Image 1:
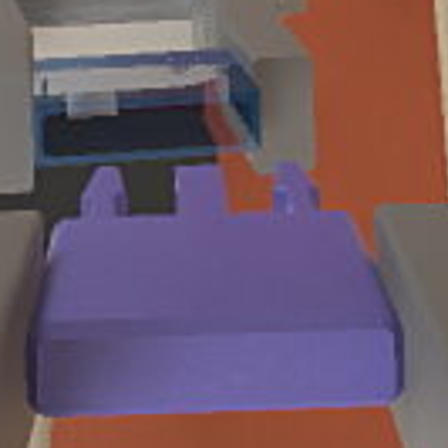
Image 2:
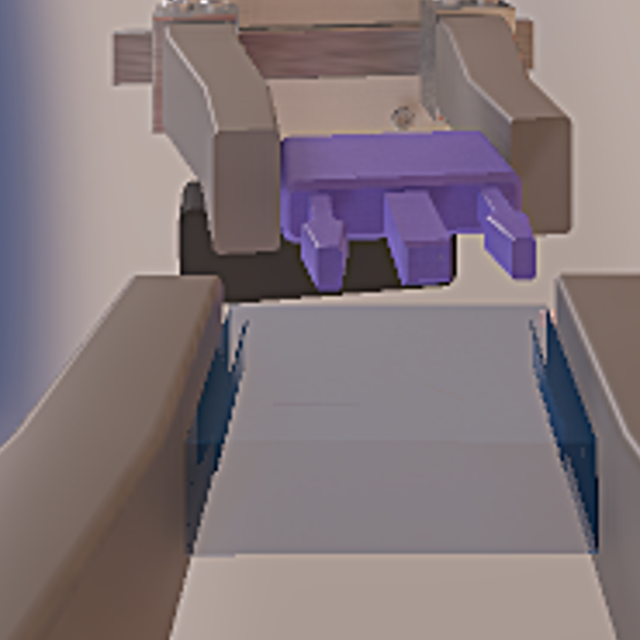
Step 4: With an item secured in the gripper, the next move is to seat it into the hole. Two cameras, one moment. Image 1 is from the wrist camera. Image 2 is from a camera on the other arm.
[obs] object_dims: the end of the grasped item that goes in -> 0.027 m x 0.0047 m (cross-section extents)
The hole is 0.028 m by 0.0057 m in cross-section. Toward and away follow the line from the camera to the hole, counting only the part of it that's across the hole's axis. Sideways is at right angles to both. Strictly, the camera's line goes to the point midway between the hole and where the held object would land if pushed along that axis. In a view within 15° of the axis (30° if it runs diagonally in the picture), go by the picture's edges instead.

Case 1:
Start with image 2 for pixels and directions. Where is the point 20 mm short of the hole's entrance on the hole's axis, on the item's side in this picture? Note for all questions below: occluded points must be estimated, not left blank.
(386, 264)
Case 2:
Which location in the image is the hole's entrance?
(388, 345)
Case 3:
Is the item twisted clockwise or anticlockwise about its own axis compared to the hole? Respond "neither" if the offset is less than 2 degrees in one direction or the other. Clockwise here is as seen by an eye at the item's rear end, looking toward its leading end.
neither
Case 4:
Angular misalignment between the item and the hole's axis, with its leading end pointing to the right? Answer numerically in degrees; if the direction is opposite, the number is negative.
+7
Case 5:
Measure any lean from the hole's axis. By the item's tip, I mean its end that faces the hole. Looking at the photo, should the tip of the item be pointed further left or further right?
It should be pointed further left.
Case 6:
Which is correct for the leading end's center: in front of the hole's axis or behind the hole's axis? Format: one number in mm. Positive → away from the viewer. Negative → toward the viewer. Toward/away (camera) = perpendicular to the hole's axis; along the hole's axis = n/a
-2.3
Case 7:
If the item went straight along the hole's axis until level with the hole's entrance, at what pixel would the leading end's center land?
(434, 317)
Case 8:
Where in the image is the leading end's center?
(427, 263)
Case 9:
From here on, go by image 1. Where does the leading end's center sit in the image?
(198, 183)
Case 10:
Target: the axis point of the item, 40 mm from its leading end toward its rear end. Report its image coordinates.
(216, 368)
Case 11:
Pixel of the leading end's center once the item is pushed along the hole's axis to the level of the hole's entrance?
(182, 146)
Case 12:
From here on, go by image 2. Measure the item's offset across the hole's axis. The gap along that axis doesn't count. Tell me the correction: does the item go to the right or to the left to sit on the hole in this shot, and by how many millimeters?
To the left, 4.6 millimeters
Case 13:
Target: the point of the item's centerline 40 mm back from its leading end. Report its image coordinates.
(383, 158)
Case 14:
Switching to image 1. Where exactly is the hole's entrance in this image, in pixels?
(149, 129)
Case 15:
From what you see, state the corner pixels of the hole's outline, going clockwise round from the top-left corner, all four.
(41, 113), (252, 100), (253, 143), (42, 158)
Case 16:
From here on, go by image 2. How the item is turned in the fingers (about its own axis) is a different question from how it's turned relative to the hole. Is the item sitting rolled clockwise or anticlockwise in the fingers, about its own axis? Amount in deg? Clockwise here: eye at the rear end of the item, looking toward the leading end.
0 degrees
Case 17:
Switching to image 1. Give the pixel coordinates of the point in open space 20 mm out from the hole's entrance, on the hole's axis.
(167, 185)
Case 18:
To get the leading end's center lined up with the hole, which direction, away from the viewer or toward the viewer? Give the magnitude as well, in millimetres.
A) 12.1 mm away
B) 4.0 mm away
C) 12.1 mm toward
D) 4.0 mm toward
D
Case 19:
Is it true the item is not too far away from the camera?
No
